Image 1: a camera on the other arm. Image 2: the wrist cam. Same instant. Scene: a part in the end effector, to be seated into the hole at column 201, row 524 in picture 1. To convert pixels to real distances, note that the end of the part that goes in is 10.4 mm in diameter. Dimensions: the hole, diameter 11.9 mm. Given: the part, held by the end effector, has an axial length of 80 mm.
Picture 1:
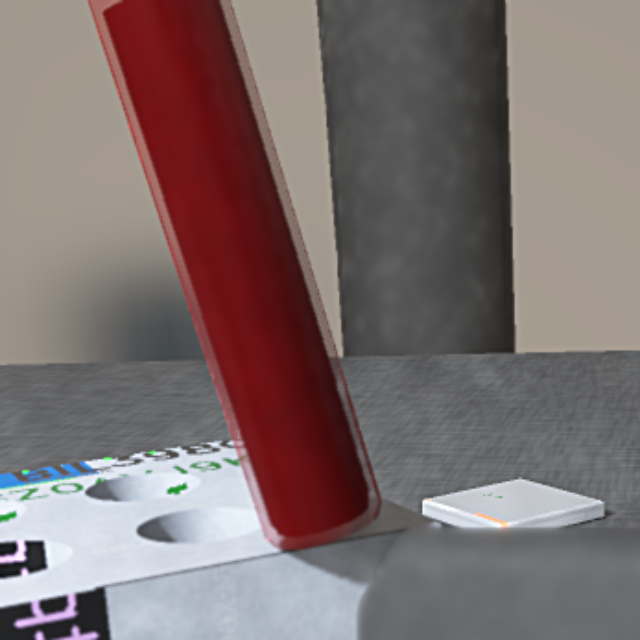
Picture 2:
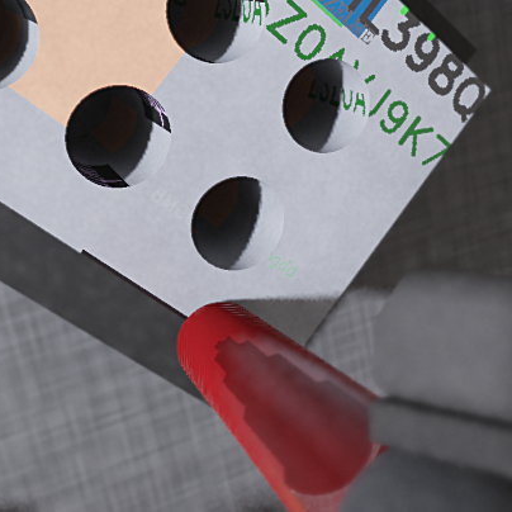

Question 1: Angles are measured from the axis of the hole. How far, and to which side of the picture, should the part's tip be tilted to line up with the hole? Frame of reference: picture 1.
13° to the left

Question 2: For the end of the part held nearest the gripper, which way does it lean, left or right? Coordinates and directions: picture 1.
left

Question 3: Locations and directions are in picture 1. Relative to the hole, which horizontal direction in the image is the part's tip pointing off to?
Right

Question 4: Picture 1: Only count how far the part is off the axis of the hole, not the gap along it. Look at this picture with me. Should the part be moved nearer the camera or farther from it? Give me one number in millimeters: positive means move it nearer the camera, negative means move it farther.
-9.9 mm

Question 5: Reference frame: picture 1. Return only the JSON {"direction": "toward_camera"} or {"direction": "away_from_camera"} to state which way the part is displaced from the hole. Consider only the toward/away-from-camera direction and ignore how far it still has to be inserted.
{"direction": "toward_camera"}

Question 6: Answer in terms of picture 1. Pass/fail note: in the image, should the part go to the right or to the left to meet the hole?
To the left

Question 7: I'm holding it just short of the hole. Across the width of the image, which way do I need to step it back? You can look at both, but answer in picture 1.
To the left.
